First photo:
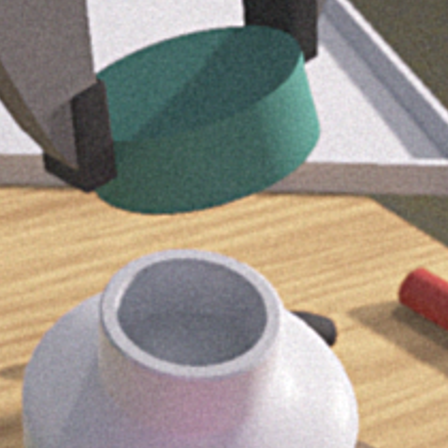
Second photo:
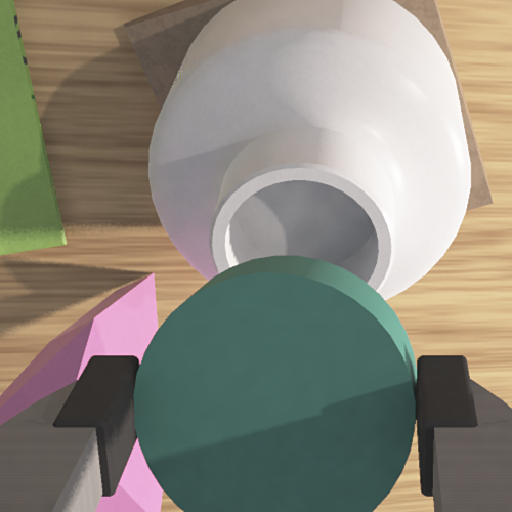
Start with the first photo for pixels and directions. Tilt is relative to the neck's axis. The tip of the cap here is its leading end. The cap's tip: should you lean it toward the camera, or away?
away
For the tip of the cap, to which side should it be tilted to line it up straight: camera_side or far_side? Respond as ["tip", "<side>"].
["tip", "far_side"]
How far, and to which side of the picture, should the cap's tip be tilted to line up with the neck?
18° to the left
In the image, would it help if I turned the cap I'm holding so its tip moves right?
No
